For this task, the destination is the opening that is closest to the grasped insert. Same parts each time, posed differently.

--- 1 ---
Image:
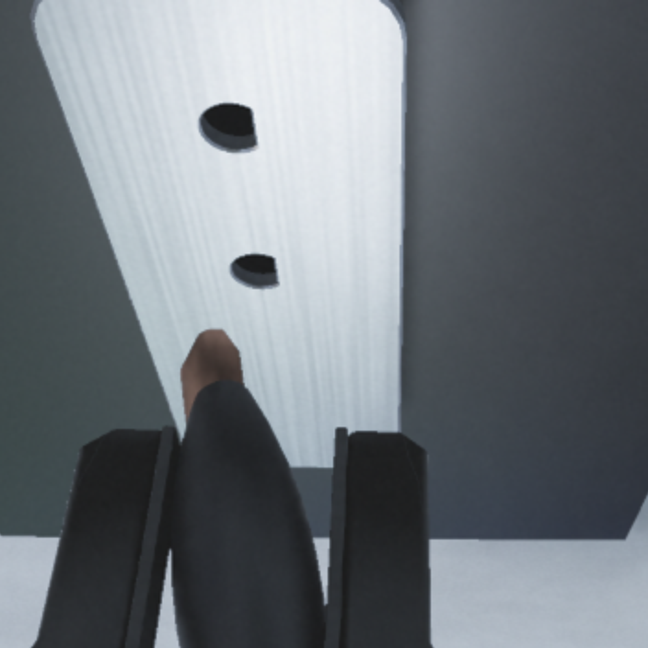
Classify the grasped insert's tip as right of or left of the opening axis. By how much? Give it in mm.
Right, 0.1 mm
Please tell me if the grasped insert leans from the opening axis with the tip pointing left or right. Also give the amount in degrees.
Left, 11°
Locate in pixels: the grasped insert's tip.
x=213, y=338

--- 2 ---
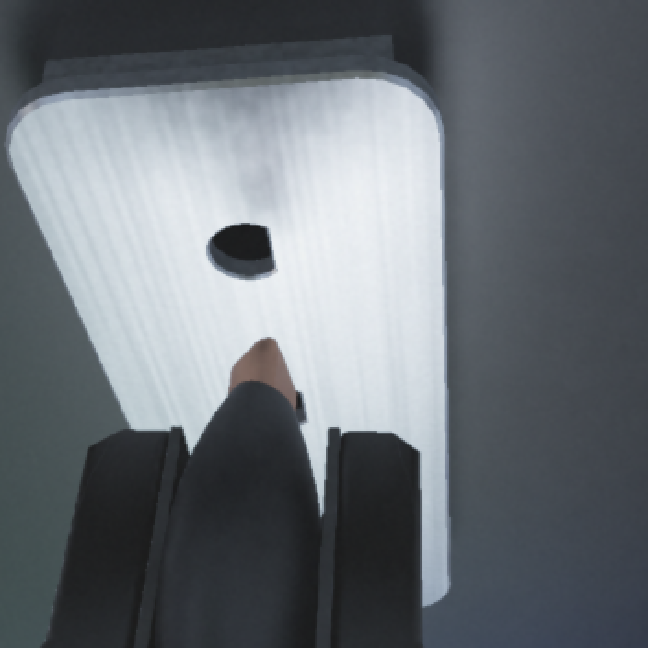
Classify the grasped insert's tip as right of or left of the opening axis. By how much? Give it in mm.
Right, 2.0 mm
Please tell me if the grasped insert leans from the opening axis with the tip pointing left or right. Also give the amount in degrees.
Right, 4°
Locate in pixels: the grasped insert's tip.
x=270, y=348

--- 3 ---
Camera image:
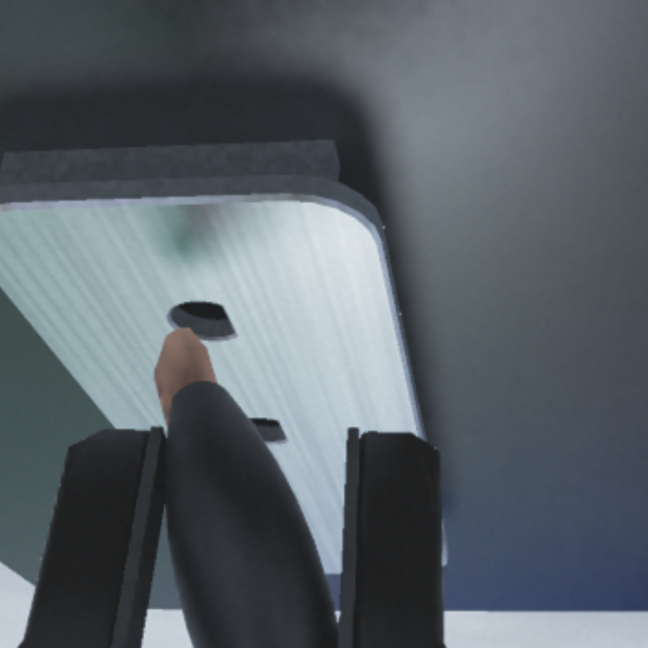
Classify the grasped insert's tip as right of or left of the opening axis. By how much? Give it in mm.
Left, 1.9 mm
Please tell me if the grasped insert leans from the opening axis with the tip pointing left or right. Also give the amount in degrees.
Left, 19°
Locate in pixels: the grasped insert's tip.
x=181, y=338

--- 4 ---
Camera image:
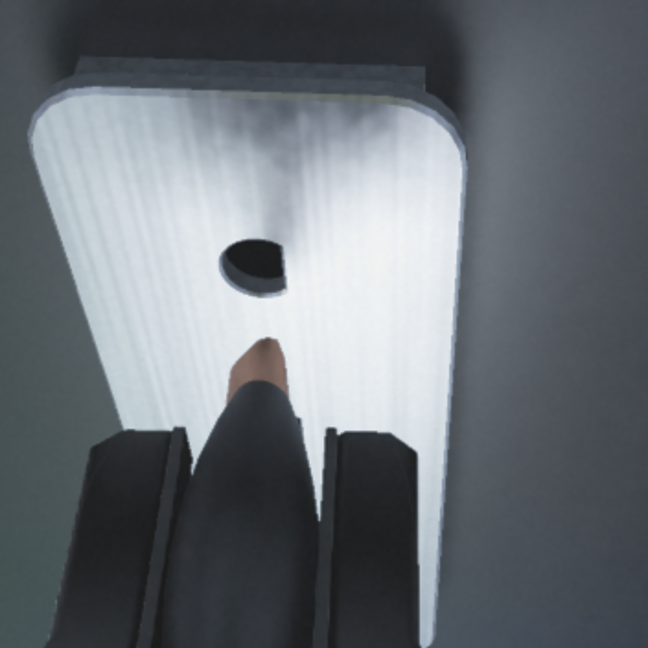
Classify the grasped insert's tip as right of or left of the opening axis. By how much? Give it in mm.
Right, 1.8 mm
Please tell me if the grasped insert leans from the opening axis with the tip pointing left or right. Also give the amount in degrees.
Left, 2°
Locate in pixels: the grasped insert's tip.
x=269, y=348

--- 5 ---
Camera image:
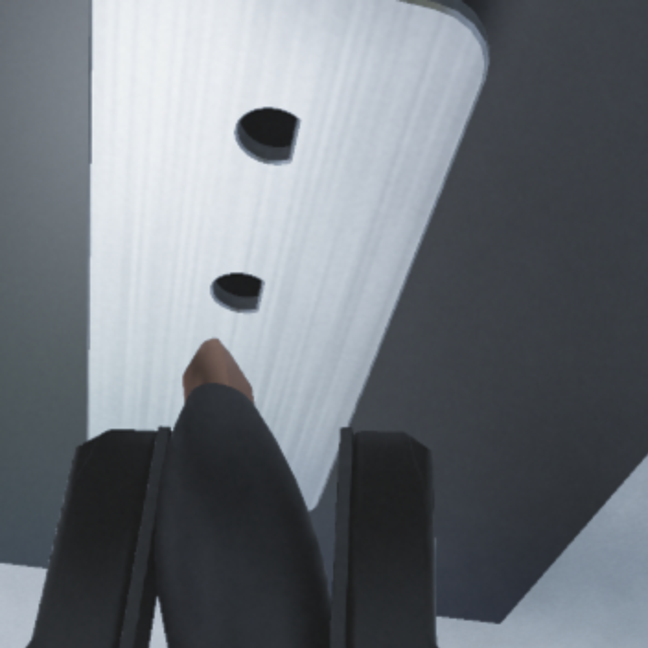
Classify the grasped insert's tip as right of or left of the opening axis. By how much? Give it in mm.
Left, 2.4 mm
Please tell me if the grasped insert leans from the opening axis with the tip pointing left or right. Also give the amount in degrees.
Left, 11°
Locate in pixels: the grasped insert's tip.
x=215, y=349

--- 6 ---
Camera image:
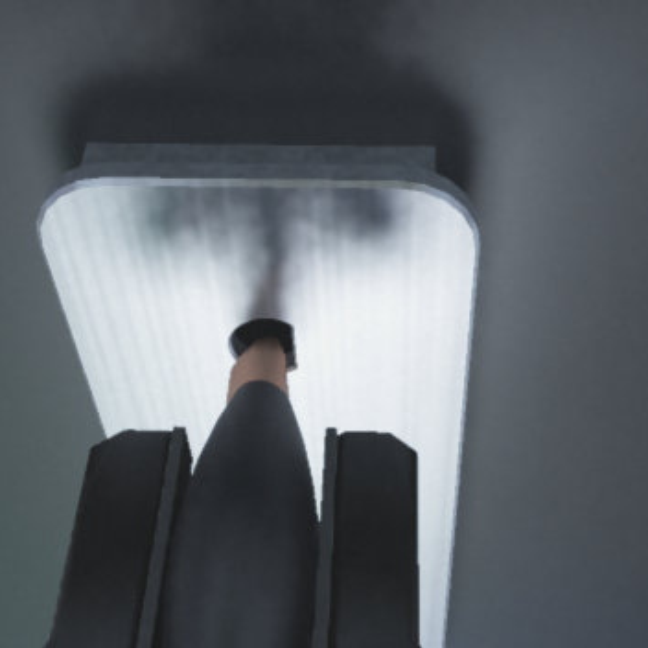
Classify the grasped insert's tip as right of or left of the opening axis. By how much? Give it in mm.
0.0 mm
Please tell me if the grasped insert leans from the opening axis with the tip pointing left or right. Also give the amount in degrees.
0°
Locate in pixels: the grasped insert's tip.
x=269, y=348

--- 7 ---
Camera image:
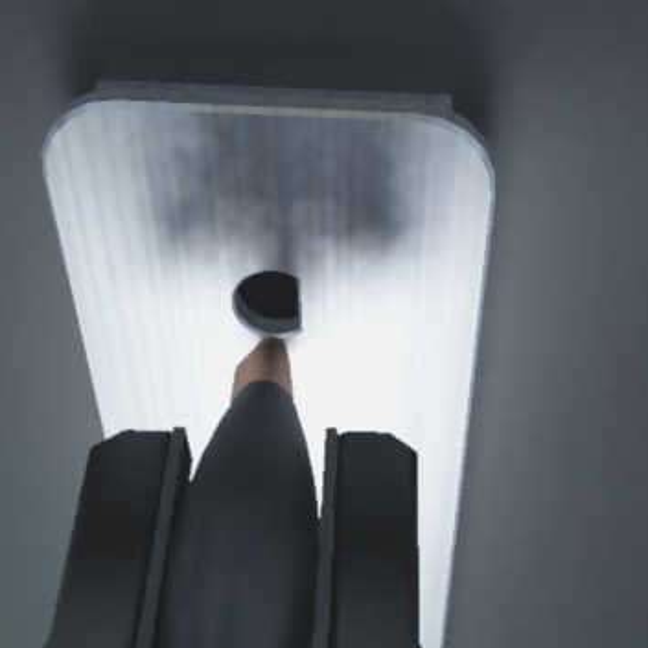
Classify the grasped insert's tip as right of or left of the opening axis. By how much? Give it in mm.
Right, 0.6 mm
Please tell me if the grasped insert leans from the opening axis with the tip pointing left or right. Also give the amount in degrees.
Left, 1°
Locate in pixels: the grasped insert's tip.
x=274, y=349

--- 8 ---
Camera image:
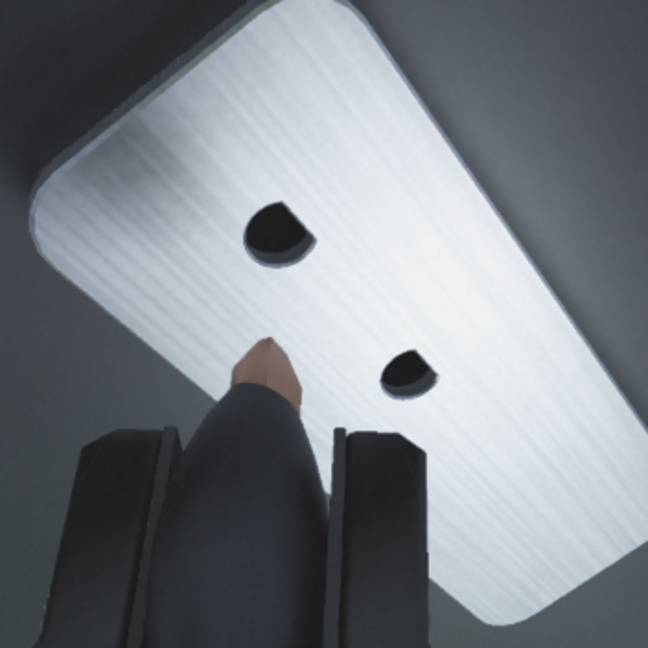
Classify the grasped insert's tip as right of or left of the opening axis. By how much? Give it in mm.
Left, 4.6 mm
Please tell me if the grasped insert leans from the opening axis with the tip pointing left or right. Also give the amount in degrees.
Right, 20°
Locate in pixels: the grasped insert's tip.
x=271, y=348
